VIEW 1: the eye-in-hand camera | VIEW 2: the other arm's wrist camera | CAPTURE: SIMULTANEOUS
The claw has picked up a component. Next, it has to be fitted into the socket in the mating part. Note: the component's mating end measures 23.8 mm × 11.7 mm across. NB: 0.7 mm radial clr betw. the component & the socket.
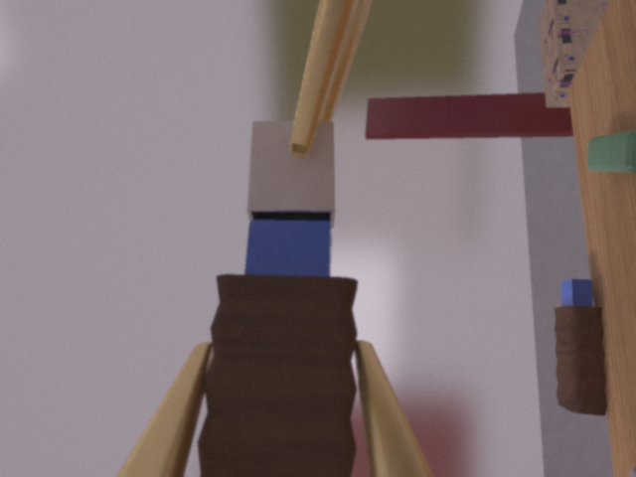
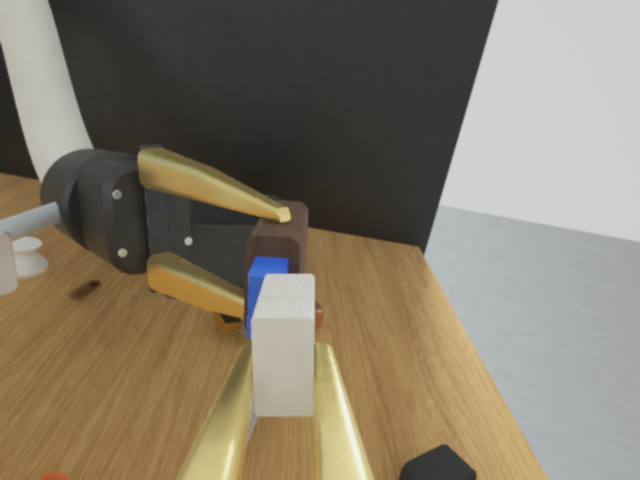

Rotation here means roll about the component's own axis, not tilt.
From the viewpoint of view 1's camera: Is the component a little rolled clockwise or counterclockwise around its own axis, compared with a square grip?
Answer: counterclockwise
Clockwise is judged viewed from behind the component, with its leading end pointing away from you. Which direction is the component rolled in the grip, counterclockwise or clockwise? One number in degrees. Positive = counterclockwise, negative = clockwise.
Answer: +4
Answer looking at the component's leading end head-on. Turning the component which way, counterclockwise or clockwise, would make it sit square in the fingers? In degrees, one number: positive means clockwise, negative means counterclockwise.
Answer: -4
